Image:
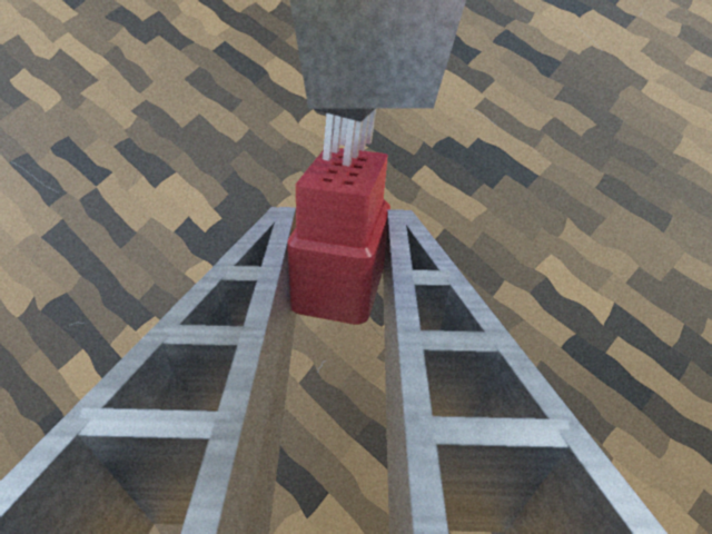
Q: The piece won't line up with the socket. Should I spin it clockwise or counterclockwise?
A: Spin it 8° counterclockwise.

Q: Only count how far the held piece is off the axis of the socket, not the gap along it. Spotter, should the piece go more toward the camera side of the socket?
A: Yes

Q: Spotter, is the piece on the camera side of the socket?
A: No

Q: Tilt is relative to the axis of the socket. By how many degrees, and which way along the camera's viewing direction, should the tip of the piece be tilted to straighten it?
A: 4° toward the camera

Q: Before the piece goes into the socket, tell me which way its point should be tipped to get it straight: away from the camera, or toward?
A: Toward

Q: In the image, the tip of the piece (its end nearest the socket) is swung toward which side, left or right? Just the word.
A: left

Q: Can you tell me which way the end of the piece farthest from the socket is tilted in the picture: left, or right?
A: Right

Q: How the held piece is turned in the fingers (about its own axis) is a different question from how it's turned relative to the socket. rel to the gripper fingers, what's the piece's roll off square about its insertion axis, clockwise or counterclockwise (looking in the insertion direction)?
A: clockwise

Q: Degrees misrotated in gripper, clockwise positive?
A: +24°

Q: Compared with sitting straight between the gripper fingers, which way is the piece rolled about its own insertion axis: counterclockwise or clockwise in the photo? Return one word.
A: clockwise
